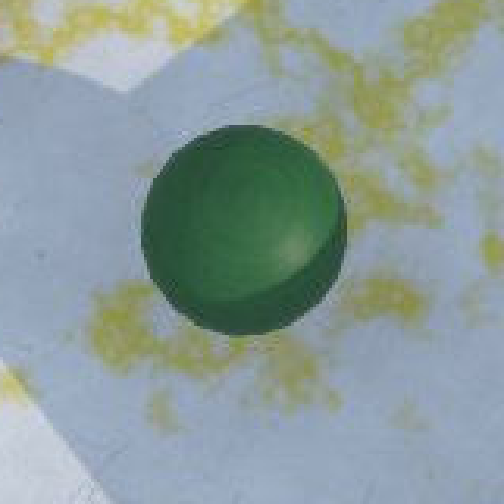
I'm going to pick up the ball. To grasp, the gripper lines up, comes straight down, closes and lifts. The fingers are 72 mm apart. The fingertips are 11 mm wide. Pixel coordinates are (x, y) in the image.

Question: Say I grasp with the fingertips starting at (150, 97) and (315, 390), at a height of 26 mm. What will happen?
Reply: It's held firmly, and lifts cleanly.
